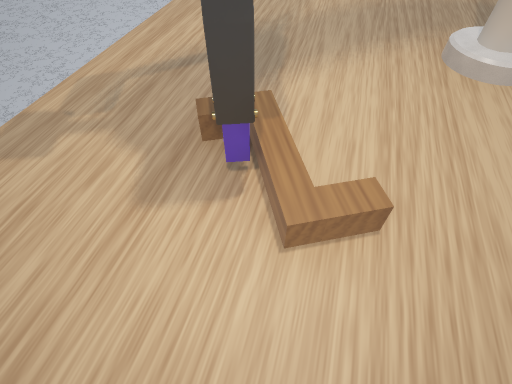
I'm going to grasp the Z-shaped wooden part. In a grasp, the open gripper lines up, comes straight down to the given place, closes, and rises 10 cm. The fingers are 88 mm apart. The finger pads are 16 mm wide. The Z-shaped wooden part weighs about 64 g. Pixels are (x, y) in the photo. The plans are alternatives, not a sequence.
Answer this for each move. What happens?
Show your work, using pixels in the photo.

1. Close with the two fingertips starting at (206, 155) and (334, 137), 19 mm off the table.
Way in: clear.
The fingers overlap it by 5 mm from their tips.
Width at the pads: 21 mm
Once gripped, the pads press on it head-on.
Weight: about 64 g
Center of mass: (276, 156), 3 mm horizontally from the middle of where it's gripped
The pads can hold that.
Answer: It's held firmly, and lifts cleanly.

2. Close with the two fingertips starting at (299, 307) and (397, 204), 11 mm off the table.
Way in: clear.
The fingers overlap it by 13 mm from their tips.
They meet a corner or a slope.
That's too steep for friction to hold.
Answer: It slips out as the fingers close.

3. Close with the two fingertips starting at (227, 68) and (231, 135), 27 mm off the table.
Way in: clear.
Between the pads: nothing. They close 3 mm short of it.
Answer: The fingers miss it, and close on air.

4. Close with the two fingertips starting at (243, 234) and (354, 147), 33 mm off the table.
Way in: clear.
Between the pads: nothing. They close 9 mm short of it.
Answer: The fingers miss it, and close on air.

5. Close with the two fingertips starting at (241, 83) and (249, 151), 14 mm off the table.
Way in: a finger hits the Z-shaped wooden part at (261, 140).
Answer: A finger hits the Z-shaped wooden part on the way in.
